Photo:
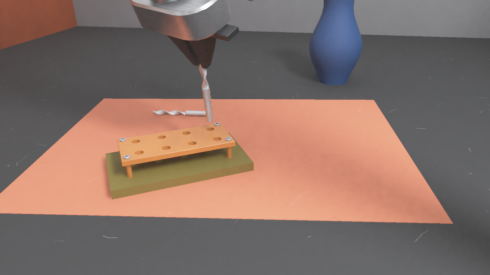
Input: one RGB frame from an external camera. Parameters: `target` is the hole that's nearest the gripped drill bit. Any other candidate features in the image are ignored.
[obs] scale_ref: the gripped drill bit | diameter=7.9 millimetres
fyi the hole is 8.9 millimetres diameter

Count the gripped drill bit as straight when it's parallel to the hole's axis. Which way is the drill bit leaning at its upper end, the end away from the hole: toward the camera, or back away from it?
Back away from it

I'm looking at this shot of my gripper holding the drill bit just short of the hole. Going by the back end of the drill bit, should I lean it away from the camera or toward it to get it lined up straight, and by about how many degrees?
Toward the camera, 5°

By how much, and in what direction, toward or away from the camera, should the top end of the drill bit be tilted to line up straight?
5° toward the camera

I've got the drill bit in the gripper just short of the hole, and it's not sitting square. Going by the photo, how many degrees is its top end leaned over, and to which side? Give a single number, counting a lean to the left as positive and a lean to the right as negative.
4°

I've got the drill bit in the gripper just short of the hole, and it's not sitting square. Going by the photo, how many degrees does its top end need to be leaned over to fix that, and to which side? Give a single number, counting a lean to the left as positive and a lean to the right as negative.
-4°

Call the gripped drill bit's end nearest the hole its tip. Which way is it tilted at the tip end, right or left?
right
